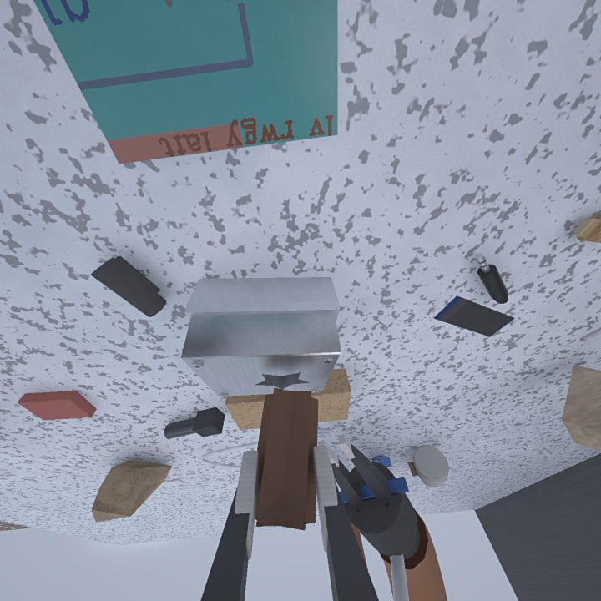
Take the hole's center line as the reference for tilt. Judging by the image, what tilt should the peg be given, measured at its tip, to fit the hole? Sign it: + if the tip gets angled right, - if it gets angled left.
-7.3°
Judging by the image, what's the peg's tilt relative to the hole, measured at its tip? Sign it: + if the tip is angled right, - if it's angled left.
7.3°
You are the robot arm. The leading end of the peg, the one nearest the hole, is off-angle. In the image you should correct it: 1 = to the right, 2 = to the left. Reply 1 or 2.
2
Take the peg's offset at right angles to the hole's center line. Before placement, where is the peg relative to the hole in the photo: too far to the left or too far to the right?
It's too far to the right.
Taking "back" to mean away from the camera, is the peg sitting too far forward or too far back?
too far forward
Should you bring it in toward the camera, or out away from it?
Out away from it
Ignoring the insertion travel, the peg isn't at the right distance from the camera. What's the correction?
Move it farther from the camera.
